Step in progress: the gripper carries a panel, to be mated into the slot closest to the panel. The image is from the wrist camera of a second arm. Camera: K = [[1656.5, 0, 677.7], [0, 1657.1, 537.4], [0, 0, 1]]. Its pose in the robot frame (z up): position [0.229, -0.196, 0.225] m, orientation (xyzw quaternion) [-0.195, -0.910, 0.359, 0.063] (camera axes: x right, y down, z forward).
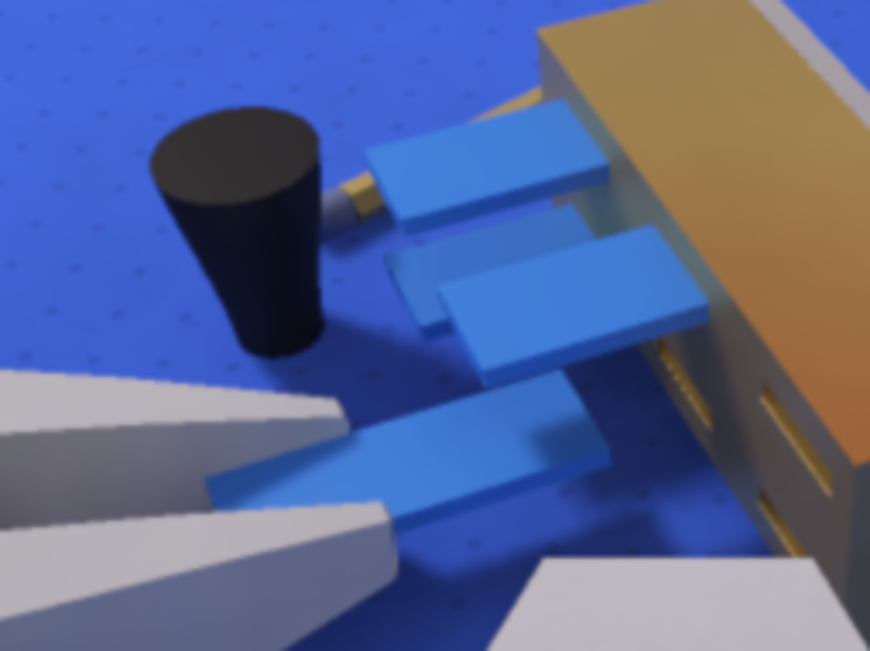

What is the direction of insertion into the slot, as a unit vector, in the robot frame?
[-1.00, 0.00, 0.00]

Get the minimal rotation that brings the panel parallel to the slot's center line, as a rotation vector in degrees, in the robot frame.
[0, 0, 0]

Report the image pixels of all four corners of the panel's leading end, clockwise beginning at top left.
(561, 369), (610, 448), (611, 465), (563, 385)

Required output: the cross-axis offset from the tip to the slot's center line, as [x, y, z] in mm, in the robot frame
[0.0, -3.1, -1.2]

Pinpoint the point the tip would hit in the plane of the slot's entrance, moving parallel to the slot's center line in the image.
(688, 384)

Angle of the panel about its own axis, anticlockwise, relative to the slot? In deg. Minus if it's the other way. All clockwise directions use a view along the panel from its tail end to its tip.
2

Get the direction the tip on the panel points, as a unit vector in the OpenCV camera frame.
[0.92, -0.31, 0.26]

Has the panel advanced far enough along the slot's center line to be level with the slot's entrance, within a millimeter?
no

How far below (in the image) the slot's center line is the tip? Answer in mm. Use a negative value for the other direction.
1.3

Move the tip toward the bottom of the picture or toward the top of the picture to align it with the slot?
up

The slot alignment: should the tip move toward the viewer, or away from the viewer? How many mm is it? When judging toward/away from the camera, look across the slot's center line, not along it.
Can't tell exactly from this view: probably between 6.0 mm toward and 5.0 mm away. I'd look again from closer, or from another side.

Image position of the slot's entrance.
(682, 379)

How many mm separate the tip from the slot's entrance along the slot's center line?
22.6 mm
